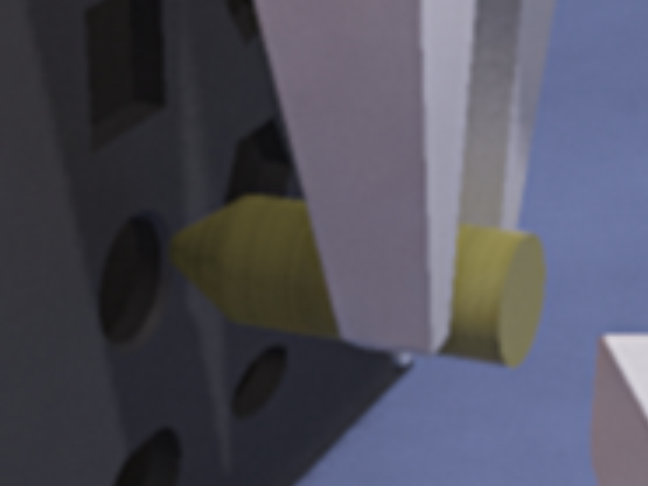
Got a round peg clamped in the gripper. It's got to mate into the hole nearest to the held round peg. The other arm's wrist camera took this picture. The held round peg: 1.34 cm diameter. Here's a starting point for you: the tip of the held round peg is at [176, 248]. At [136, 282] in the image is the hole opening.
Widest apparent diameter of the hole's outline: 130 px
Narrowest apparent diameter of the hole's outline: 62 px
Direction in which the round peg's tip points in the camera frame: [-0.89, -0.15, 0.44]
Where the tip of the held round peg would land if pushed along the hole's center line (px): [147, 242]
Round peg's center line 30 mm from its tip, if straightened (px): [440, 300]

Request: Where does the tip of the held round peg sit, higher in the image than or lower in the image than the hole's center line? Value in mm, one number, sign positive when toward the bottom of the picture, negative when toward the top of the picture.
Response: -4.3

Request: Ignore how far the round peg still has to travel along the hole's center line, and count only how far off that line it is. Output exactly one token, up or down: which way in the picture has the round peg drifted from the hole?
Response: up

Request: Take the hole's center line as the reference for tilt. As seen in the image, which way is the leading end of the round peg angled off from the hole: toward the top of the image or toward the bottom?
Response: bottom

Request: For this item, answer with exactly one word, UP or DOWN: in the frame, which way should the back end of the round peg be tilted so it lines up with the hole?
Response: DOWN
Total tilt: 2°
